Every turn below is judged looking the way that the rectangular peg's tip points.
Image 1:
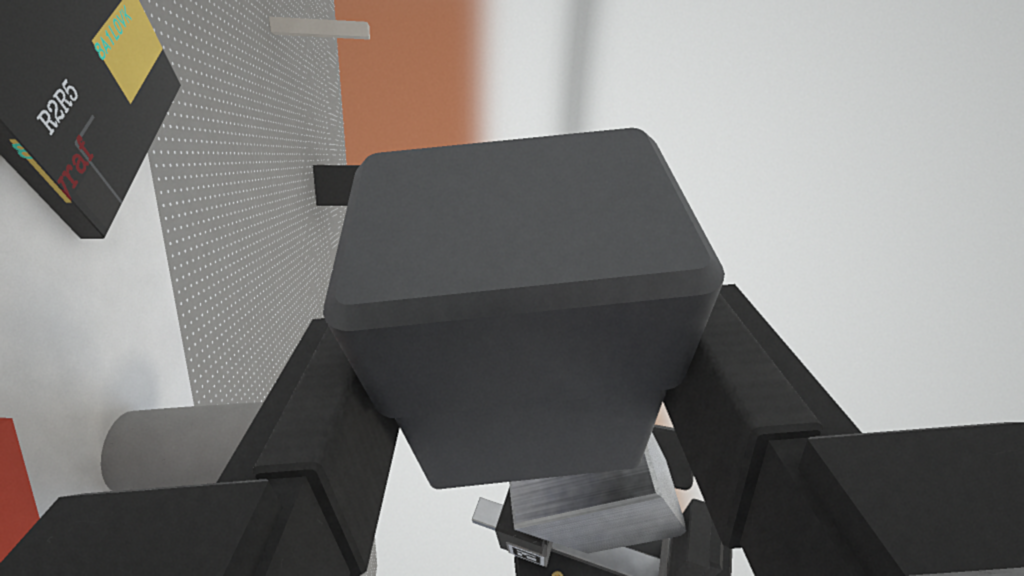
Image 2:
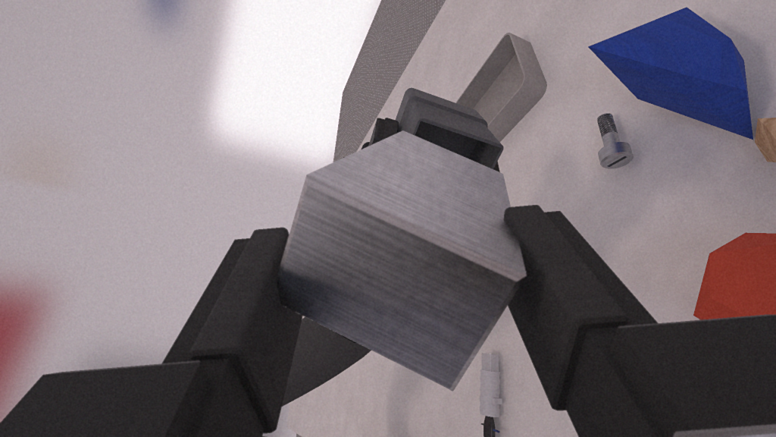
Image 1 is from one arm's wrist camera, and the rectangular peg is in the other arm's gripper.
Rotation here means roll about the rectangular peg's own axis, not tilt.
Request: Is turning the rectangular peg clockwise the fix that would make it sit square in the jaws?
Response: No

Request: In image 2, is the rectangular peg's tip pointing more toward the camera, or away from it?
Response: Away
